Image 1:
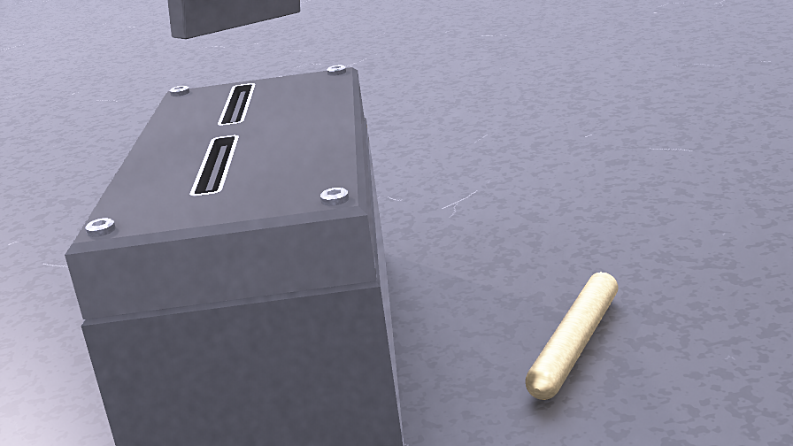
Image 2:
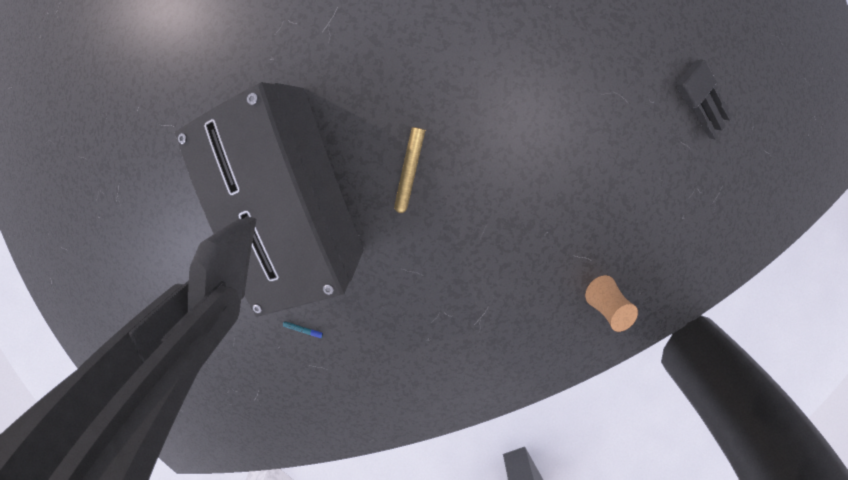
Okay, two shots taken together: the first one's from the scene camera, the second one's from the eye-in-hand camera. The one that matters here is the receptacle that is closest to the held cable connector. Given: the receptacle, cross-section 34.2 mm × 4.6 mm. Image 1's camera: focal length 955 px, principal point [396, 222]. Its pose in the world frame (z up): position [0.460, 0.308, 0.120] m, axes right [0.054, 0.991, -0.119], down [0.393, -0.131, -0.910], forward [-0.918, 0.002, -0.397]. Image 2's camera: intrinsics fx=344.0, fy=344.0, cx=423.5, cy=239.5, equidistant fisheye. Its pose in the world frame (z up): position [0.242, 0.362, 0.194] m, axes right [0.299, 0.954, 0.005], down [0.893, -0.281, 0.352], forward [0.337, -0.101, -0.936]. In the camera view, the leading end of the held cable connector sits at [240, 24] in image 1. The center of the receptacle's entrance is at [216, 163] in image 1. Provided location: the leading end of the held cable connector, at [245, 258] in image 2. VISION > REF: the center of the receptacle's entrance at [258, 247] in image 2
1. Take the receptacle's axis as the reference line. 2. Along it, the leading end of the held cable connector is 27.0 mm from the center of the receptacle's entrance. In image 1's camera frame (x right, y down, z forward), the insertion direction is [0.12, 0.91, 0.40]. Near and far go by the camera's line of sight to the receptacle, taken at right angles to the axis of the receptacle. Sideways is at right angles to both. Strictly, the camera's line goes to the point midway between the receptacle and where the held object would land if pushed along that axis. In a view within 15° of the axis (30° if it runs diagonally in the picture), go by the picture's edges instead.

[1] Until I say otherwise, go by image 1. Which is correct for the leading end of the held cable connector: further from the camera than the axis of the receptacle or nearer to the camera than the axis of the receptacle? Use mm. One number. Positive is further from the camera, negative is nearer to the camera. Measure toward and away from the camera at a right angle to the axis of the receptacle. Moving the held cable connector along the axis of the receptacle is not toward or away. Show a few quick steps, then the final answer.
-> Image 1: leading end at [240, 24], receptacle at [216, 163]
Image 2: leading end at [245, 258], receptacle at [258, 247]
Let g be the gap along the axis, d the offset away from image 1's camera, and s the offset to the right in image 1
s ≈ 10.1 mm
In image 1 it looks 26.2 mm out along the axis: 0.95 g + 0.31 d - 0.01 s = 26.2
In image 2 it looks -0.3 mm across the axis (down is positive): -0.99 d + 0.16 s = -0.3
Solving: g = 27.1 mm, d = 1.9 mm
Answer: 1.9
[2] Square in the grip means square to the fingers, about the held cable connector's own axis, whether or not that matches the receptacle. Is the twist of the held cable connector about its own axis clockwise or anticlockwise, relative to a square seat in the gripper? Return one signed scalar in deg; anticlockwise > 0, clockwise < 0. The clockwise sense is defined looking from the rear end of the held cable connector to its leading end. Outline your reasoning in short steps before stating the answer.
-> Across its leading end, its midline runs from [232, 23] to [247, 25]
Square in the fingers, that would run from [230, 23] to [249, 24]
So it's rolled about 19° clockwise
Answer: -19
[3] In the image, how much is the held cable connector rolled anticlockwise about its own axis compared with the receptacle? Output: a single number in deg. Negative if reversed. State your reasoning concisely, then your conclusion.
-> Across its leading end, its midline runs from [232, 23] to [247, 25]
Matched to the receptacle, that would run from [229, 24] to [250, 23]
So it's rolled about 37° clockwise
Answer: -37
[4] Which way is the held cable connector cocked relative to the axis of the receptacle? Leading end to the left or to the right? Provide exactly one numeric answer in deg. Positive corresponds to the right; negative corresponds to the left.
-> -6
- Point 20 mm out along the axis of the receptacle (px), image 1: [196, 68]
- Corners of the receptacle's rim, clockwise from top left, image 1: [215, 138], [235, 136], [217, 191], [193, 194]
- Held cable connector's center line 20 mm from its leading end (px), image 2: [223, 278]
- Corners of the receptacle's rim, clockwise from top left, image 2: [239, 215], [247, 211], [277, 277], [269, 280]
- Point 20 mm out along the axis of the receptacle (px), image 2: [238, 264]
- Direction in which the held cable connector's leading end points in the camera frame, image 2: [-0.09, -0.30, 0.95]
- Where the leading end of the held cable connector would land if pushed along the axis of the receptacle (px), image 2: [271, 234]
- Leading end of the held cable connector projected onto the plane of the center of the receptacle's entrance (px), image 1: [263, 151]
